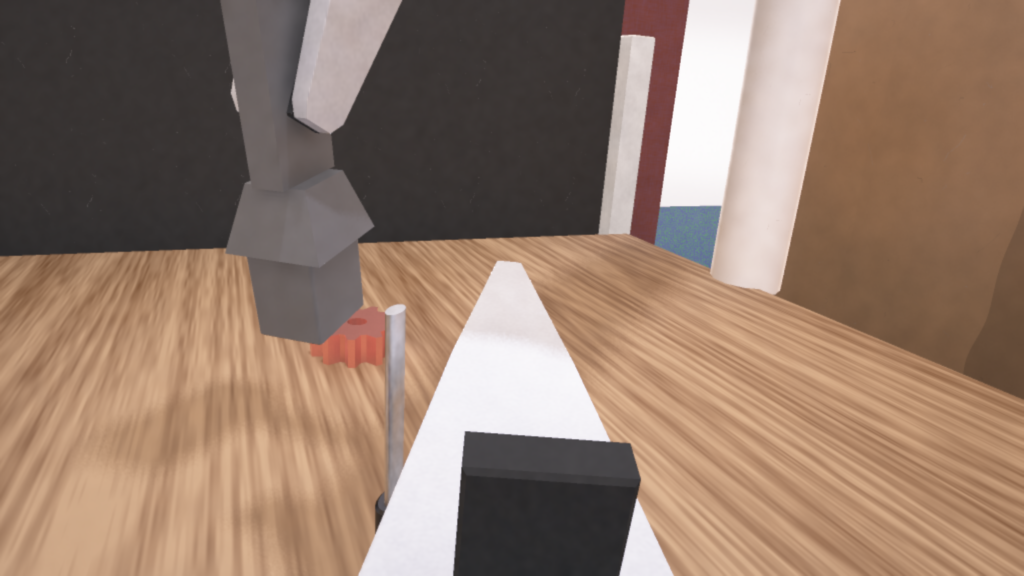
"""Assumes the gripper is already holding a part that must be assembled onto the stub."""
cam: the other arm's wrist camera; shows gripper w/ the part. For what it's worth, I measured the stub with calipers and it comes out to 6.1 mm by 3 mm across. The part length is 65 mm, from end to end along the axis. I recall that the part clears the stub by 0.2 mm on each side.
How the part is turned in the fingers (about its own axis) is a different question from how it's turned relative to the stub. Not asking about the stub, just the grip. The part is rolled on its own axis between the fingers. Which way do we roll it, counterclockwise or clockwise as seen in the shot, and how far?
Clockwise, 13°

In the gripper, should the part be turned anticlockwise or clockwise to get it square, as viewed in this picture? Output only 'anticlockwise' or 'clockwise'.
clockwise

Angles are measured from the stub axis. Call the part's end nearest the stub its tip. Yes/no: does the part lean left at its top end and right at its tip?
yes

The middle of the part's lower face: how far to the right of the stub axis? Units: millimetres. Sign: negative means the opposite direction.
-13.2

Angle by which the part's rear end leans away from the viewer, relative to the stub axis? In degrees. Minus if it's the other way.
-8

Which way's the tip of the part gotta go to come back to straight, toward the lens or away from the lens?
Toward

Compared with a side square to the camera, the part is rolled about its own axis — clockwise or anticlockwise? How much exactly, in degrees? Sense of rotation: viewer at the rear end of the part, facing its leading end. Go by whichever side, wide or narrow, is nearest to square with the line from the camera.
clockwise, 35°

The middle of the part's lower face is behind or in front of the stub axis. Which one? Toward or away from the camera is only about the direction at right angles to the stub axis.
in front

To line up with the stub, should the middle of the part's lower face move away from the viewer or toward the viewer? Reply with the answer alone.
away
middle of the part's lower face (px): [314, 319]
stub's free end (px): [395, 309]
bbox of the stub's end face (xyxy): [385, 304, 405, 315]
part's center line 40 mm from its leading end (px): [277, 45]
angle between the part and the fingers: 34°
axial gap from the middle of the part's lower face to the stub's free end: 3.3 mm
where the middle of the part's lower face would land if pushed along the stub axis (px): [315, 338]
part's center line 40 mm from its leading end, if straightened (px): [305, 45]
